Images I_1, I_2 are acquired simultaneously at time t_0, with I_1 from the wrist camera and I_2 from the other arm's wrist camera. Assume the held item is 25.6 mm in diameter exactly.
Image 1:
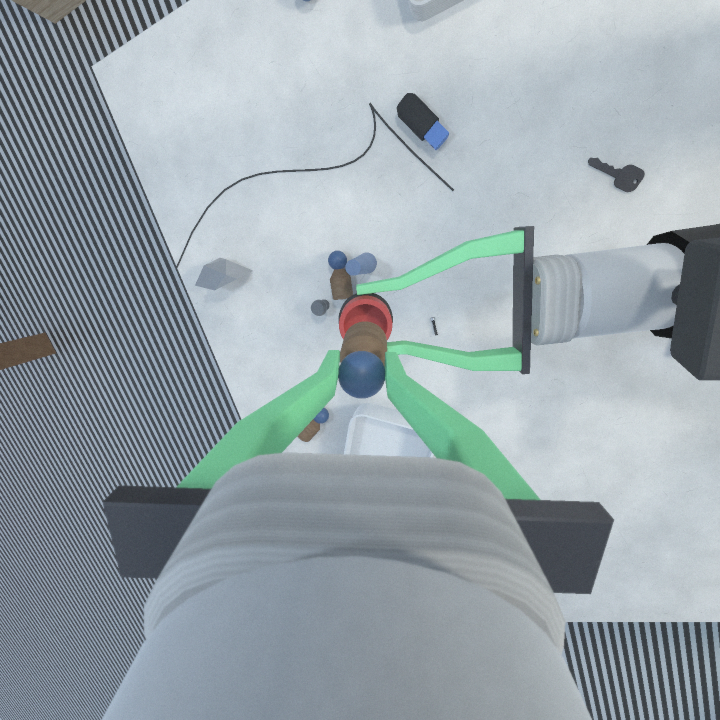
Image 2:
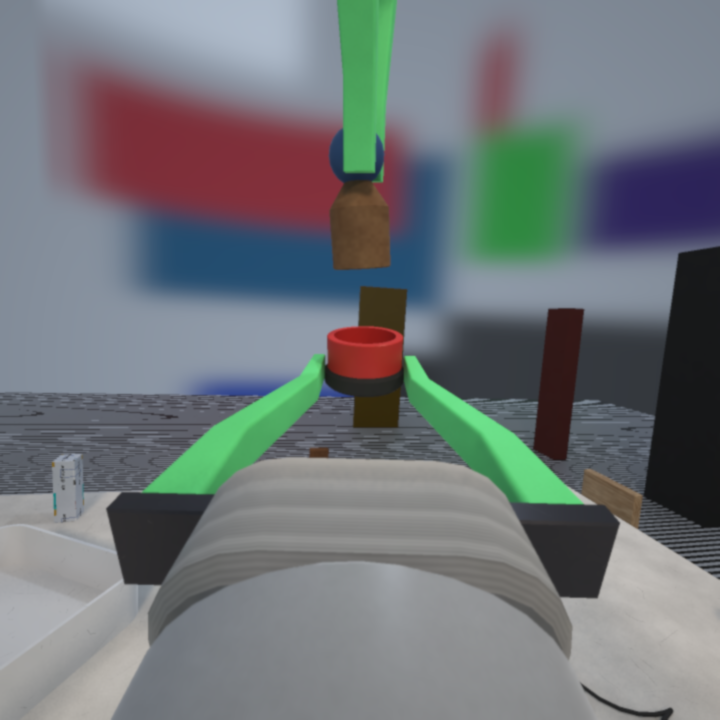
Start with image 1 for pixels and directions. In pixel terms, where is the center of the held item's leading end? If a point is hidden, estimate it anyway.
(365, 341)

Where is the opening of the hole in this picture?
(365, 325)

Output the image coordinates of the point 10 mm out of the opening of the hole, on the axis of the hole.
(365, 329)

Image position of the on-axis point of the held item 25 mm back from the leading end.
(363, 358)

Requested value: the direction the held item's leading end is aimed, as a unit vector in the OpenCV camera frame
[0.05, -0.39, 0.92]

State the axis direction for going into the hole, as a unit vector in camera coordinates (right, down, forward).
[0.02, -0.33, 0.95]

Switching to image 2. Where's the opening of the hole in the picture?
(365, 335)

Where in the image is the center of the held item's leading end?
(361, 267)

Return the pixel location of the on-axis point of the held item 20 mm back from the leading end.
(359, 220)

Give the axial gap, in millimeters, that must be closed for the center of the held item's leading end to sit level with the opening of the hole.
30.9 mm

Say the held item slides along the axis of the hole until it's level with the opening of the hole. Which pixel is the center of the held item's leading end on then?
(360, 334)

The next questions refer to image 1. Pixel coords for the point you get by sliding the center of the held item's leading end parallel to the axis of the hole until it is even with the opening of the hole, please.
(365, 329)

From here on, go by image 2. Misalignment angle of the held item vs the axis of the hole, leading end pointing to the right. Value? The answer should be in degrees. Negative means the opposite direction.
4

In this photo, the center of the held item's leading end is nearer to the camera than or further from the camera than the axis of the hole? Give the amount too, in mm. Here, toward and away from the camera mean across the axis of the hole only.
0.4 mm further

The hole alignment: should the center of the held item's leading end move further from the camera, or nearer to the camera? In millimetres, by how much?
0.4 mm nearer

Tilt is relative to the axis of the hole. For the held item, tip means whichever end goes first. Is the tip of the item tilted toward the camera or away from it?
toward

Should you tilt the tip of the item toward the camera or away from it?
away
